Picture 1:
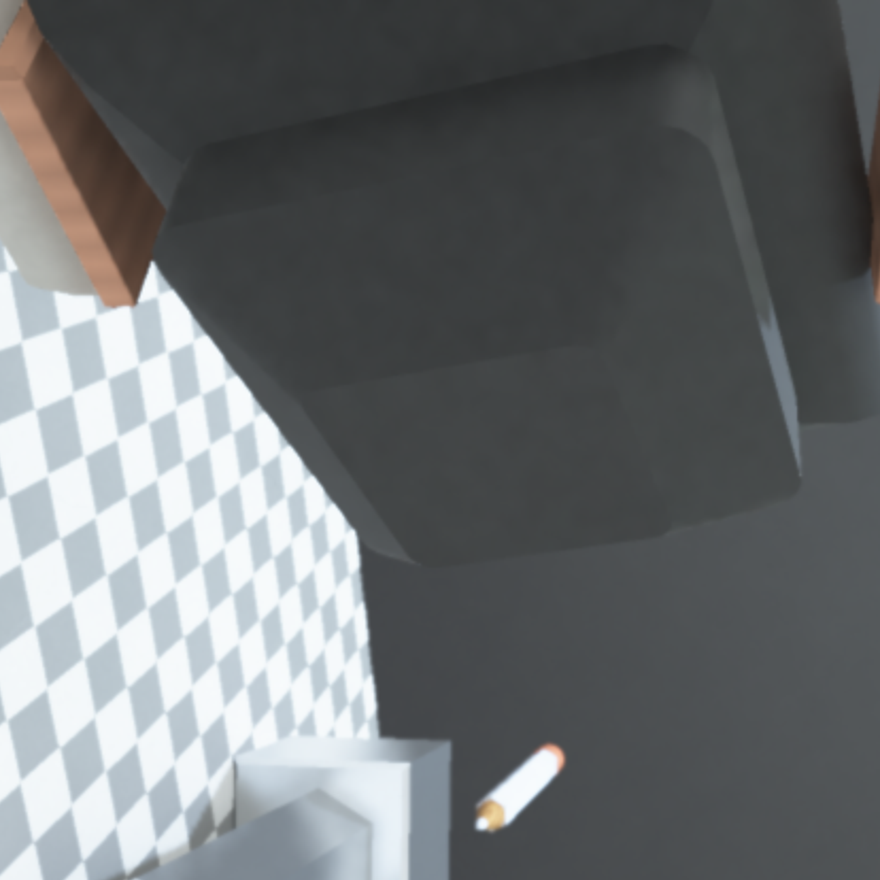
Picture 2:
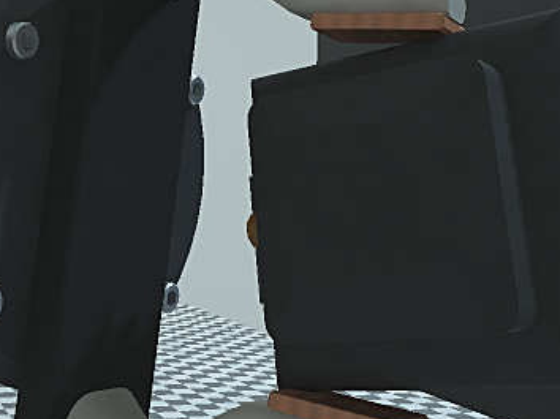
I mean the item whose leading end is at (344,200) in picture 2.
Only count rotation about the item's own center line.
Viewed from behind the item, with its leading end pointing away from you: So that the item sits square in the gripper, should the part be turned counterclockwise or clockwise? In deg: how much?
13° counterclockwise
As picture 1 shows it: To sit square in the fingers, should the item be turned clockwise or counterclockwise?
clockwise
